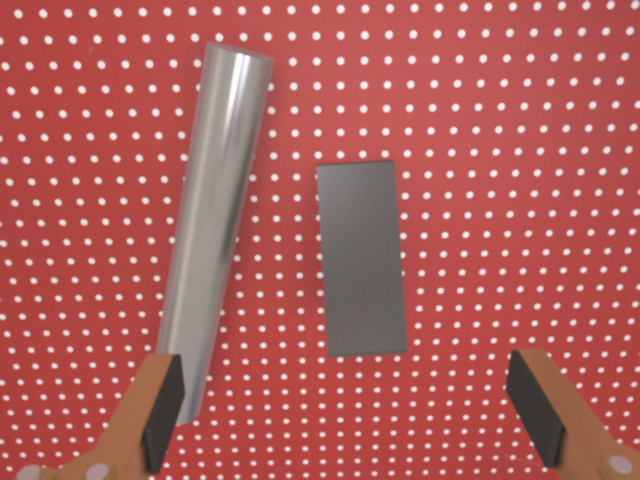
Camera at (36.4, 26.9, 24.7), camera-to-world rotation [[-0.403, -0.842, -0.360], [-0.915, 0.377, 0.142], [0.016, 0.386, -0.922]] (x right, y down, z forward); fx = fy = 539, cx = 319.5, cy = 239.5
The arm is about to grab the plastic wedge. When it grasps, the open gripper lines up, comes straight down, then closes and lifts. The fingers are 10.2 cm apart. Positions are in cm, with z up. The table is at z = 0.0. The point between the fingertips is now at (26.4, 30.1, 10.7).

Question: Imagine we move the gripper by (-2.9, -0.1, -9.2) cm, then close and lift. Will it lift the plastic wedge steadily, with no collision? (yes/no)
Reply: yes

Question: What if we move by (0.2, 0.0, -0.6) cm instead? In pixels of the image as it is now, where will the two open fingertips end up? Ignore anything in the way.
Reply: (185, 357) and (499, 353)

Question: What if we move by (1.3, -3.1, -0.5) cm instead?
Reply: (257, 296) and (588, 293)

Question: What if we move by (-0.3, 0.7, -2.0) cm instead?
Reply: (184, 351) and (472, 348)

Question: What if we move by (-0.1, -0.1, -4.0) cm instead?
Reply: (209, 310) and (475, 307)

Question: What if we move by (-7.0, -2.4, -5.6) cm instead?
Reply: (333, 396) and (559, 393)

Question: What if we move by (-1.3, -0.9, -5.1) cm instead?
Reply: (246, 312) and (496, 309)

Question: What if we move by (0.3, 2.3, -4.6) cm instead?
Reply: (153, 317) and (410, 314)
